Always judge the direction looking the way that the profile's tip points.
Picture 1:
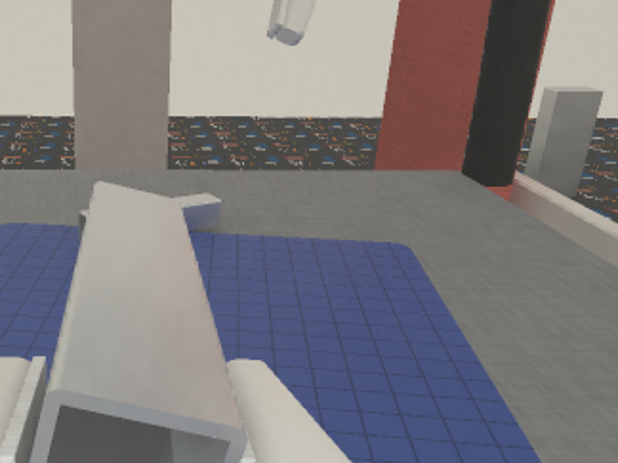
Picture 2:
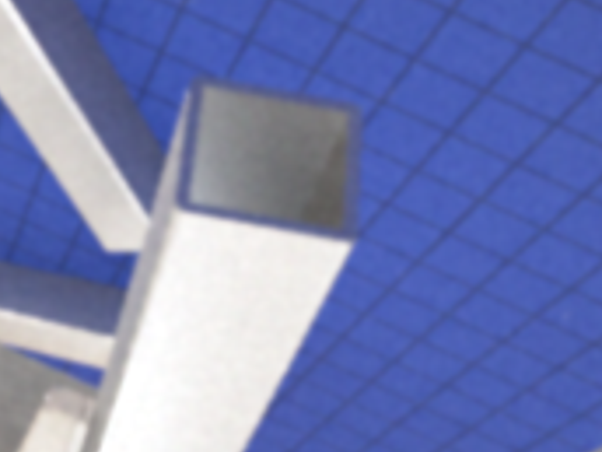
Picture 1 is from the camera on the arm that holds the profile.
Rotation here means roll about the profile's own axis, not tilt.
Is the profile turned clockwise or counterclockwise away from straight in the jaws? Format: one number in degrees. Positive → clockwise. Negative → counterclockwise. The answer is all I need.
13.2
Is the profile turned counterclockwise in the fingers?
no
